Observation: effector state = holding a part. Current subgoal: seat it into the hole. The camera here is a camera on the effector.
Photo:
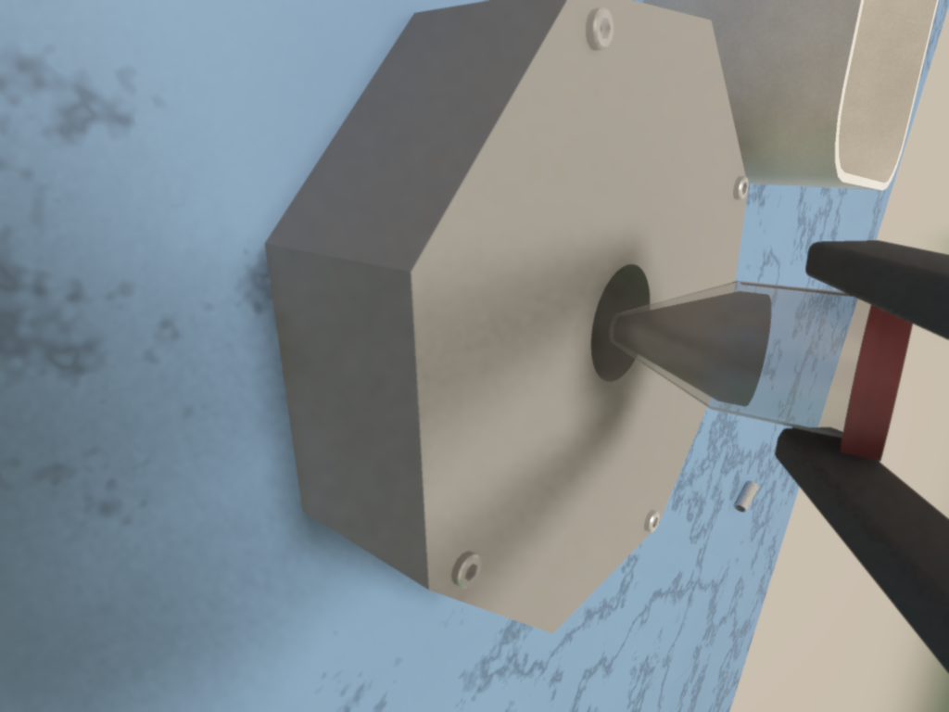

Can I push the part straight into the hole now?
No. Swing the part's rear end 3° toward the bottom of the picture and 5° to the near side, pivoting on its tip. Shift the part 0.13 cm toward the top of the picture and 0.39 cm to the far side. Then guide it straight in.
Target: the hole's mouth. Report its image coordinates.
[622, 324]
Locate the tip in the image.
[615, 328]
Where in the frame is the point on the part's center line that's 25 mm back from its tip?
[732, 347]
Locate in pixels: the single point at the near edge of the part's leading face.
[609, 327]
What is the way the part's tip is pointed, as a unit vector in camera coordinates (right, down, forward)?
[-0.82, -0.19, 0.54]
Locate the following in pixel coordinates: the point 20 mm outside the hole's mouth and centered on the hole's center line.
[709, 341]
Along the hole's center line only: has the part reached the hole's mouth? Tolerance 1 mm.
Yes
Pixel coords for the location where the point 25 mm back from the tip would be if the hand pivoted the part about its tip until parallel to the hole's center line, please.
[728, 352]
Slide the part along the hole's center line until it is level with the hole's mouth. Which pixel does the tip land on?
[613, 327]
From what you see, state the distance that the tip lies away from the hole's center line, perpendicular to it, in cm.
0.41
